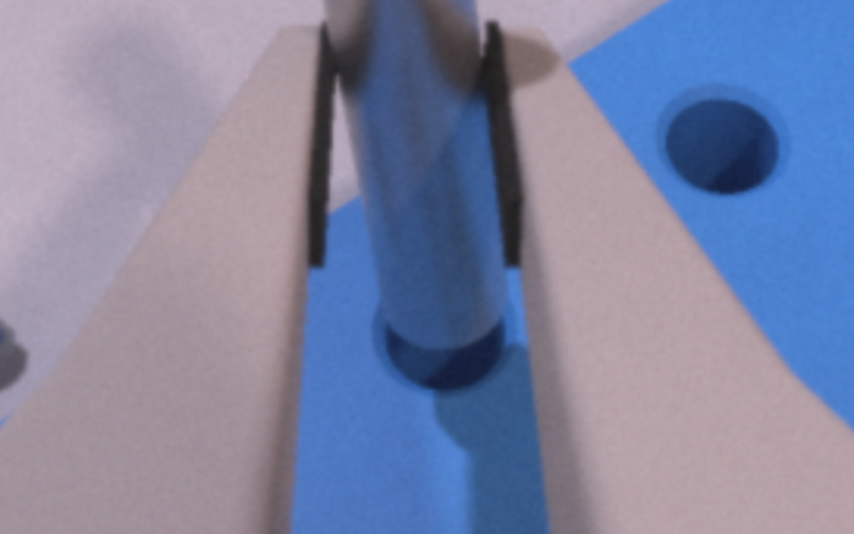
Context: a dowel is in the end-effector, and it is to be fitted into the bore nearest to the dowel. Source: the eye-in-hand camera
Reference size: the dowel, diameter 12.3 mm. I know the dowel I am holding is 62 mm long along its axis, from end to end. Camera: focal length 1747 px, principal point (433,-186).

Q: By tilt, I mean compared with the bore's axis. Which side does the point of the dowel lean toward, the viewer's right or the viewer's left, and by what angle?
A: The viewer's right, 2°
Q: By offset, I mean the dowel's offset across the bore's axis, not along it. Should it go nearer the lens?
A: No
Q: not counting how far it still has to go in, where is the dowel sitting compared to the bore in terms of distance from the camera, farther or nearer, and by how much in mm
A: nearer, 4 mm
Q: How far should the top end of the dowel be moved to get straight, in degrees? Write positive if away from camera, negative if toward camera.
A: -6°
